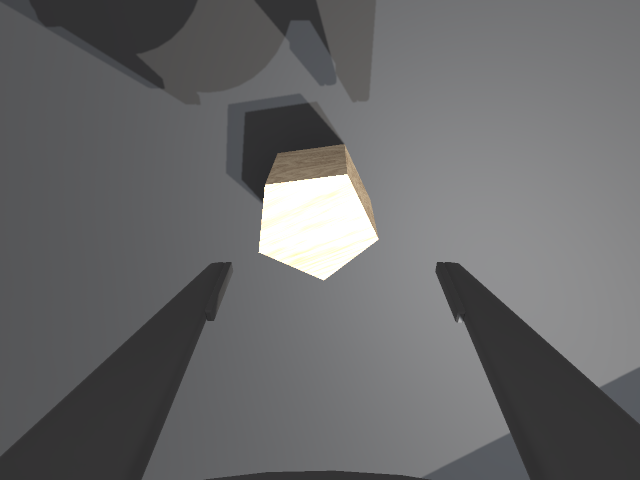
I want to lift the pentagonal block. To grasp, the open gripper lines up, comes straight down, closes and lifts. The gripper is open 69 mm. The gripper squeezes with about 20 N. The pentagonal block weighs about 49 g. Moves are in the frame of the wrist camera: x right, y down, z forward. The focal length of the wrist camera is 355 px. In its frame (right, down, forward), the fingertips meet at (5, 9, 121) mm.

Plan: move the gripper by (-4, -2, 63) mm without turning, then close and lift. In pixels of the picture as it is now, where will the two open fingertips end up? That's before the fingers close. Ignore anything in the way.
(254, 253) and (387, 253)

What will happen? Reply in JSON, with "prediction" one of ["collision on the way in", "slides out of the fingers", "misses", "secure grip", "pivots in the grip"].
{"prediction": "slides out of the fingers"}

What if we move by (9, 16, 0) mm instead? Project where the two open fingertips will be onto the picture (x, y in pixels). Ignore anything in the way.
(259, 313) and (462, 314)

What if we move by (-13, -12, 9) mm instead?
(202, 232) and (390, 232)

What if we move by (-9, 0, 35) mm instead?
(233, 260) and (389, 260)

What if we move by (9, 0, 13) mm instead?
(264, 263) and (448, 263)
